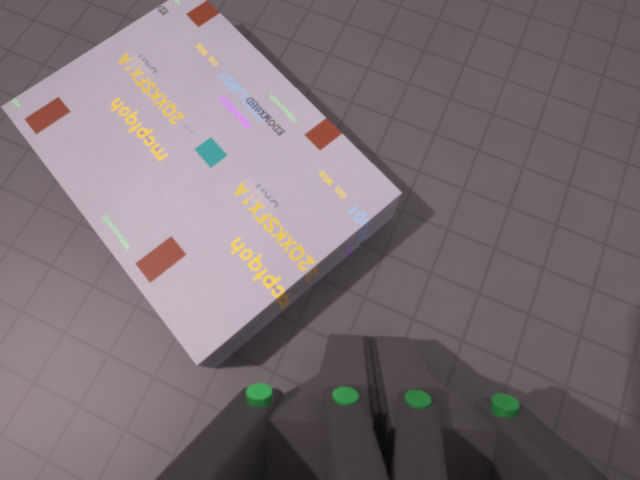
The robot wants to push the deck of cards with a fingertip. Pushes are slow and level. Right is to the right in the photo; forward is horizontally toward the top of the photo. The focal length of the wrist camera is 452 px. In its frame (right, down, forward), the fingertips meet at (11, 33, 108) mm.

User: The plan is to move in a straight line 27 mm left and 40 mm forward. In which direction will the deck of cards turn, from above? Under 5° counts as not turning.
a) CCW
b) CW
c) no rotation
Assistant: c
